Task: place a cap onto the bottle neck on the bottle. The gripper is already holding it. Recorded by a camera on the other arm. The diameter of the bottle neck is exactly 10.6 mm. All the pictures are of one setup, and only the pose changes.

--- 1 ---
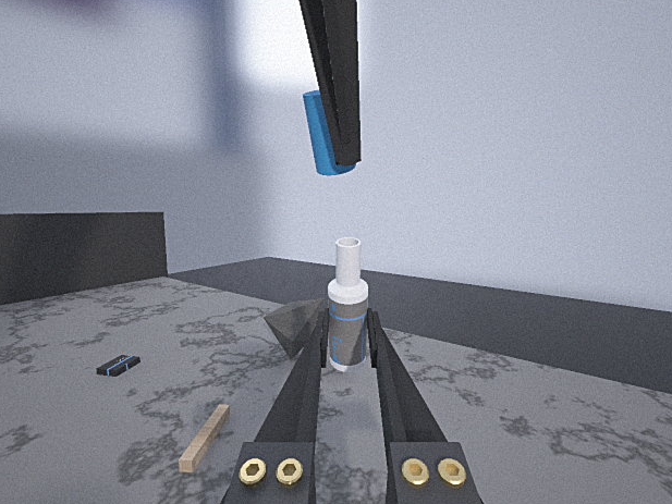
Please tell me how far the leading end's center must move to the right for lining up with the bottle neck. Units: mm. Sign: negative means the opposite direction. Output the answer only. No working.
4.8

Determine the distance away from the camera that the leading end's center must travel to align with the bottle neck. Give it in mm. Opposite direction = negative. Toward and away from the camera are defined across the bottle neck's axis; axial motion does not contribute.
0.4

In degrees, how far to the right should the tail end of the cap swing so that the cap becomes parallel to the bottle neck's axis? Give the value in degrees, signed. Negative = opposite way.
7.7

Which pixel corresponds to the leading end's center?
(336, 168)

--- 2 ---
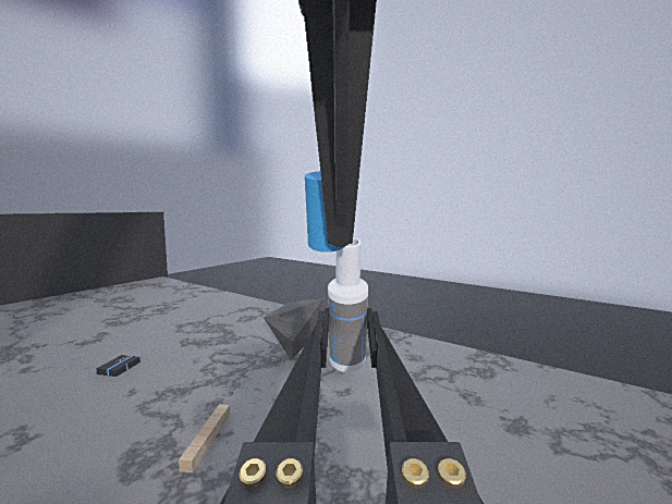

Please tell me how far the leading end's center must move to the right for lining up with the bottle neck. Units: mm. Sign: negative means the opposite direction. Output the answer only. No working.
8.5

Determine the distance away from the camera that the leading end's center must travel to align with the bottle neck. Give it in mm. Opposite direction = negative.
9.2

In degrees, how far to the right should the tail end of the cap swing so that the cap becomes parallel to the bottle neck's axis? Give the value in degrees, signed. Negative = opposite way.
0.0

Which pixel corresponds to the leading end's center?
(327, 244)

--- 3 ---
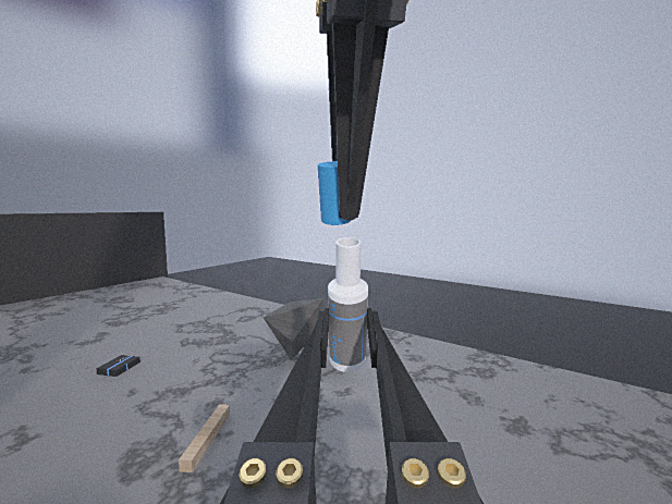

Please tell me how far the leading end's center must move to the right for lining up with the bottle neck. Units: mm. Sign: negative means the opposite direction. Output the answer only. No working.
5.3

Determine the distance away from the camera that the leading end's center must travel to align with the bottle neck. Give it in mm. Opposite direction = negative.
-25.7

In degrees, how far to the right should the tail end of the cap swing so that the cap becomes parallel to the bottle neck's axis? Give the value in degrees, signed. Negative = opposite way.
2.0

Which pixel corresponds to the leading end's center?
(336, 220)

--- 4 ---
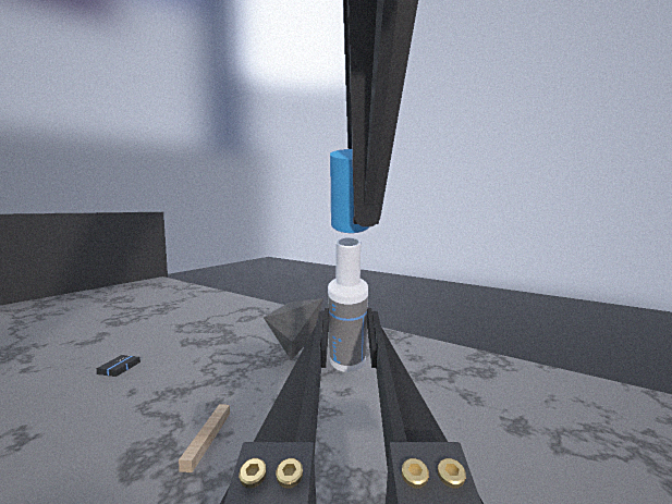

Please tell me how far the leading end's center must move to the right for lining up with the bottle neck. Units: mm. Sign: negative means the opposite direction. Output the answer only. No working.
-0.9

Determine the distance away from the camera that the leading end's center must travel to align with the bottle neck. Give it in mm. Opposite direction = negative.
8.1

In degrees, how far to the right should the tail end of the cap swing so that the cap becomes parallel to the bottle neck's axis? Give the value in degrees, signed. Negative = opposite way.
-0.4

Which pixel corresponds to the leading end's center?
(350, 225)

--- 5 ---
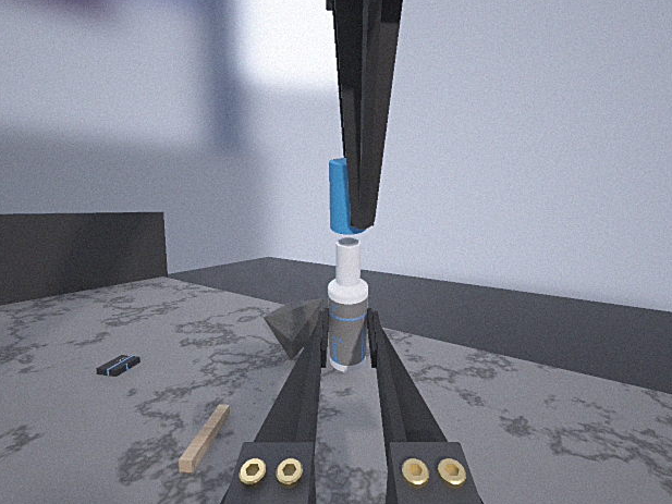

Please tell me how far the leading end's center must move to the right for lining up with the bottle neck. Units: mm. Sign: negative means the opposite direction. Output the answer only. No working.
0.0

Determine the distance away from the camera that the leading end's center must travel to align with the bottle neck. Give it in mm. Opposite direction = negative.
0.0

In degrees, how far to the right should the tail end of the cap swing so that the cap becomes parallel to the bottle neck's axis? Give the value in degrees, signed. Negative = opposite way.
0.0

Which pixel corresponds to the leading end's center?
(348, 227)

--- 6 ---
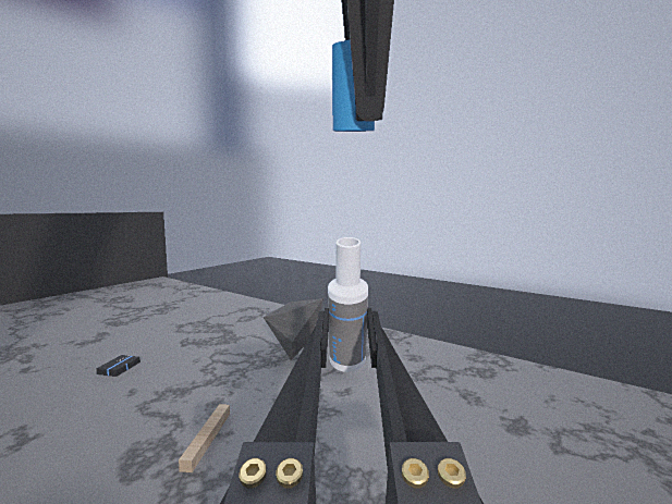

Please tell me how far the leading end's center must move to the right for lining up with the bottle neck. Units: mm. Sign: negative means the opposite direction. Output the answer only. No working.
-1.7

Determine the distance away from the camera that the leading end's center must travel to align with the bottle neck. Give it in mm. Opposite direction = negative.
0.3

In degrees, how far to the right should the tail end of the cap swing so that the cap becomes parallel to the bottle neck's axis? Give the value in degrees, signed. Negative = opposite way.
0.4

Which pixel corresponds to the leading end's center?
(353, 131)

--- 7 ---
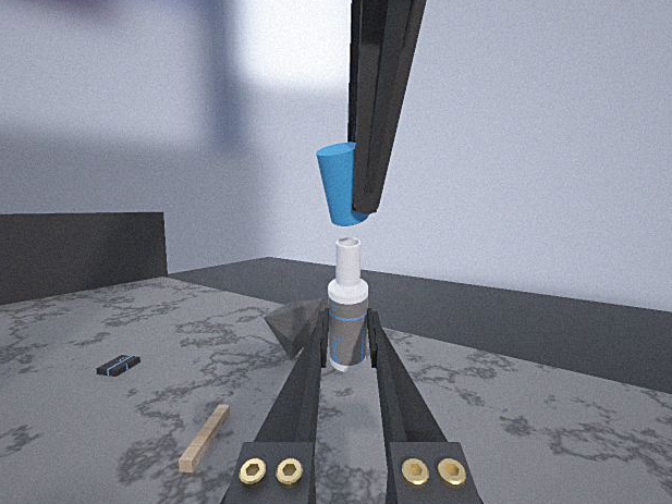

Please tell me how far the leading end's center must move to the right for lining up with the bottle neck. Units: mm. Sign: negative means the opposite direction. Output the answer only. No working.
-0.7

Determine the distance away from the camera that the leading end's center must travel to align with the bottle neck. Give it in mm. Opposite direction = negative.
4.7

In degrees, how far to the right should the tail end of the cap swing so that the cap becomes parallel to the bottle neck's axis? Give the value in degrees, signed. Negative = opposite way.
10.3

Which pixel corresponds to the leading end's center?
(350, 217)
